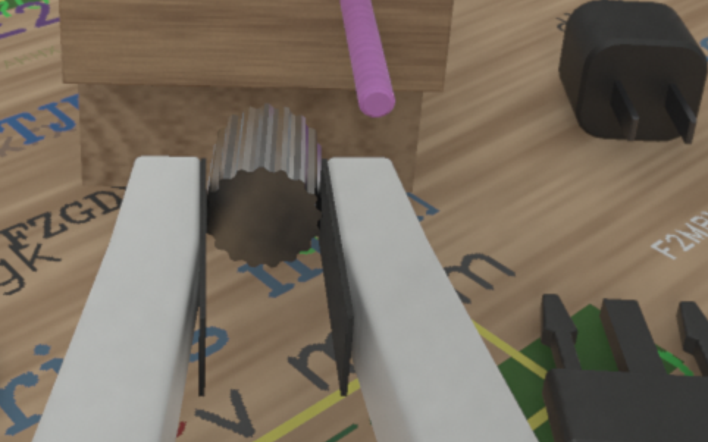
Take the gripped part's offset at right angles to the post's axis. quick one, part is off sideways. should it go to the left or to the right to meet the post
to the right
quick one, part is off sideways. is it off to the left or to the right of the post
to the left
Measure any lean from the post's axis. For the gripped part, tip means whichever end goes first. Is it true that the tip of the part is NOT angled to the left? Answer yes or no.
yes
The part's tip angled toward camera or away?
away
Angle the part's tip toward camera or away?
toward
